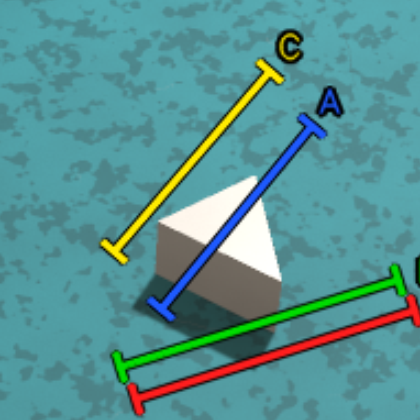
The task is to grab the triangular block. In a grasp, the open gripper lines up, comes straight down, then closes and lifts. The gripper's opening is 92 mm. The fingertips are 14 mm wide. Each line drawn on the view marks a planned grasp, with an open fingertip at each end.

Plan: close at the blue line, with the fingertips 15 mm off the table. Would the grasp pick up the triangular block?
Yes
